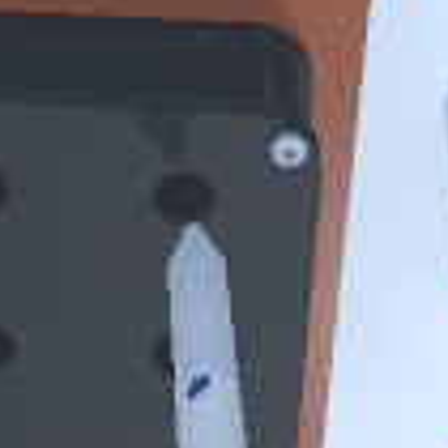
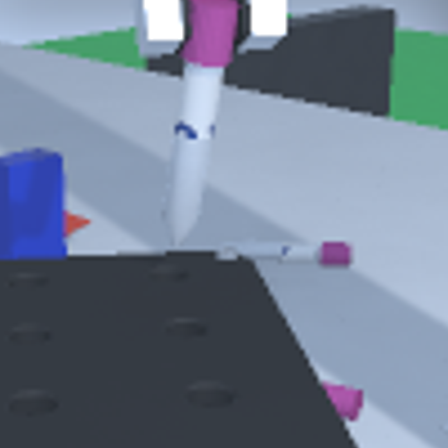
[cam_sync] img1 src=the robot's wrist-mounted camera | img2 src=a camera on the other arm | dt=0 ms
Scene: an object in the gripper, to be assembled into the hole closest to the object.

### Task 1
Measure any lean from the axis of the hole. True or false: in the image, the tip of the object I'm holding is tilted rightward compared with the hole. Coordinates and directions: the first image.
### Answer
False
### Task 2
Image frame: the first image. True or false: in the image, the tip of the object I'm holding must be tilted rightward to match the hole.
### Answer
True
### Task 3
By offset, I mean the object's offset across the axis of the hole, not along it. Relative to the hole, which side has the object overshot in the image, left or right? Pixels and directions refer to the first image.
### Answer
Right
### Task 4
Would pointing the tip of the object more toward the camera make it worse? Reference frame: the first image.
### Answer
Yes
